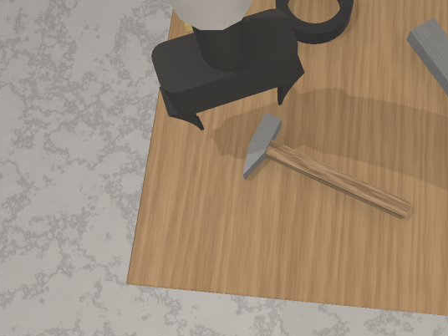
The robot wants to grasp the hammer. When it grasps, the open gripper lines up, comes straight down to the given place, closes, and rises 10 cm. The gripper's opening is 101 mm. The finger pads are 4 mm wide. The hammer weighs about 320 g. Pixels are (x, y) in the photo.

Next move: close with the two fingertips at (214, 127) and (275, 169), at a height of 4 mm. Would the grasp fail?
No.
